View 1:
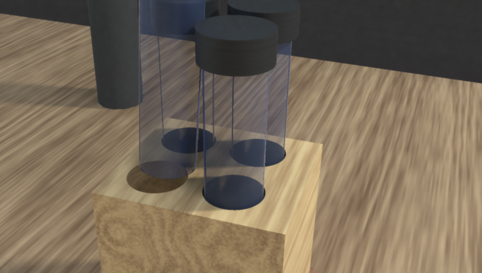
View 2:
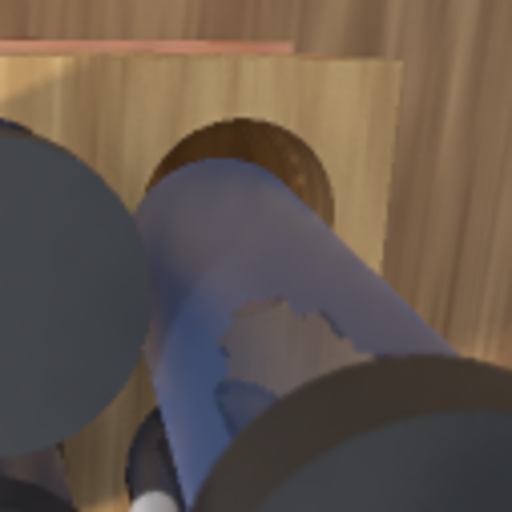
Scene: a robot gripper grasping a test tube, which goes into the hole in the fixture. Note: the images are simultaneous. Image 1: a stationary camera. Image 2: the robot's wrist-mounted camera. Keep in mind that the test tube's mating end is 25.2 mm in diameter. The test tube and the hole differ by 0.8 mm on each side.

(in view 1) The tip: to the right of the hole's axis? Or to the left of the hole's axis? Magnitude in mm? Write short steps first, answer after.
Tip at x=167, y=166, hole at x=157, y=176
Gap along the axis ≈ 3.6 mm
Pushed straight in, it lands at x=168, y=173
Its miss has a component of 10.8 px to the right
Scale that way ≈ 2.28 px/mm
Offset = 10.8 / 2.28 = 4.7 mm
Final answer: Right, 4.7 mm

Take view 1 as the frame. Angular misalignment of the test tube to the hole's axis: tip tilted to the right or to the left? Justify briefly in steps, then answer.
Tip at x=167, y=166
50 mm back along its center line: x=170, y=57
If it were straight, that would be at x=162, y=58
The difference has a component of 8.4 px to the right
At about 2.52 px/mm, that's 8.4 / 2.52 = 3.3 mm
Its tail end leans asin(3.3 / 50) = 4° that way, so its tip points to the left
Final answer: Left

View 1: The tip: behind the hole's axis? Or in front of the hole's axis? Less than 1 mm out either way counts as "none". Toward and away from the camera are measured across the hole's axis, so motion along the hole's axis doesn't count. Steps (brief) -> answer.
Tip at x=167, y=166, hole at x=157, y=176
Gap along the axis ≈ 3.6 mm
Pushed straight in, it lands at x=168, y=173
Its miss has a component of 2.5 px away from the viewer
Scale that way ≈ 1.2 px/mm
Offset = 2.5 / 1.2 = 2.1 mm
Final answer: Behind
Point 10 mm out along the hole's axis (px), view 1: x=156, y=156
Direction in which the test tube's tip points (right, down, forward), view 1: [-0.08, 0.89, 0.45]
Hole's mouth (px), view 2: x=236, y=220
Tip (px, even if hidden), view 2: x=214, y=252
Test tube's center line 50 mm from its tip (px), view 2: x=265, y=340
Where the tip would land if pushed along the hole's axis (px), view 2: x=210, y=249

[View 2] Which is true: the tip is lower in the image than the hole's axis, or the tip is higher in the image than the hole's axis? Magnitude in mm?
Lower, 3.9 mm

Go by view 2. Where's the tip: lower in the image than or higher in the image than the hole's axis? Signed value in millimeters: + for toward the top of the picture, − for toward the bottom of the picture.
-3.9
